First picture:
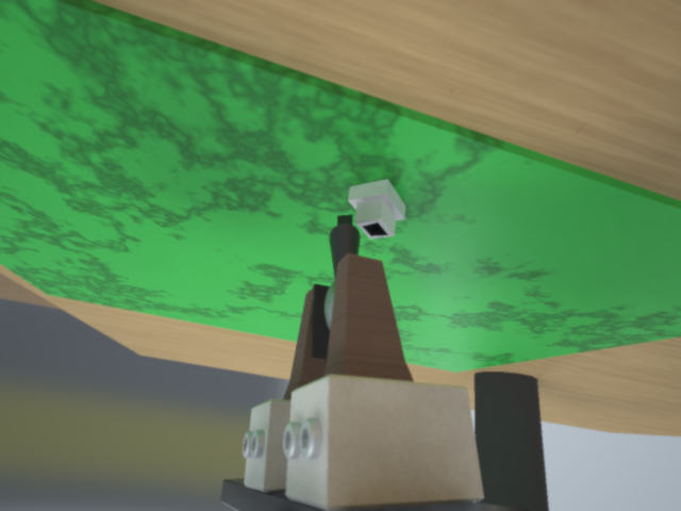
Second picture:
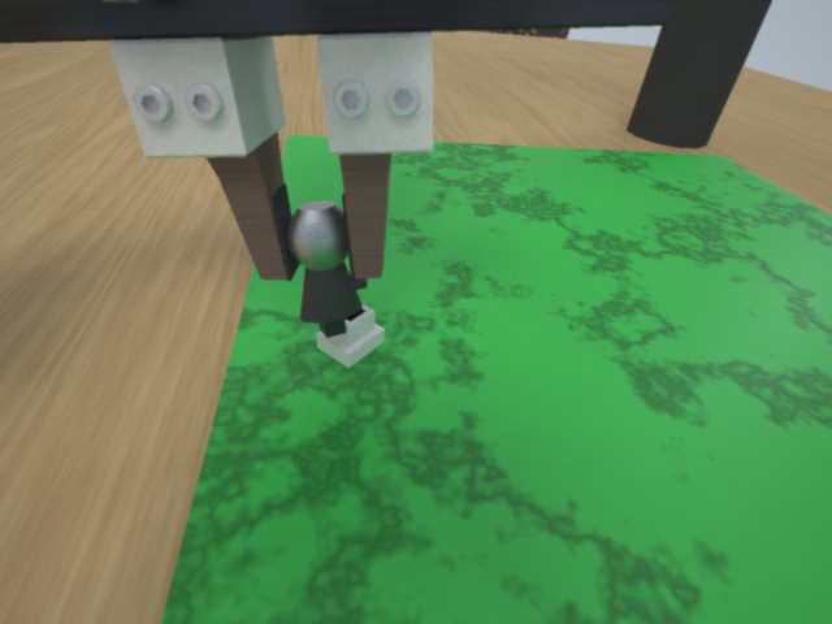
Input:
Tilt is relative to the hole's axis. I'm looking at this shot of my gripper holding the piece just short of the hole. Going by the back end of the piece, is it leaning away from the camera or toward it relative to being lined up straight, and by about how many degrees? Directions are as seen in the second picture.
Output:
Away from the camera, 6°
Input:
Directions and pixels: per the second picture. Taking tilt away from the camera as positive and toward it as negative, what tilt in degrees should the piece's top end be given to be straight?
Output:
-6°
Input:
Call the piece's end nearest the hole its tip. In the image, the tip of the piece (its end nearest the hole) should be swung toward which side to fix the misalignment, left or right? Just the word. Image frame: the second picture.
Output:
left
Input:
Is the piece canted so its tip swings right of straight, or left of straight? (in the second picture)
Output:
Right
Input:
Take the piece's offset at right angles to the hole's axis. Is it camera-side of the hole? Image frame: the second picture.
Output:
Yes.
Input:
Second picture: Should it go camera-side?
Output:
No.
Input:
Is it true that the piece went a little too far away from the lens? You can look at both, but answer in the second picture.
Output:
No
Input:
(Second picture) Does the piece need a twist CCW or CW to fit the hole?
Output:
It needs a 29° twist CCW.
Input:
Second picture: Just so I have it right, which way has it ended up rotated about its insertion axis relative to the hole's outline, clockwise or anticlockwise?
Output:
Clockwise
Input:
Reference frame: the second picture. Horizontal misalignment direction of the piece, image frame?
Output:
left
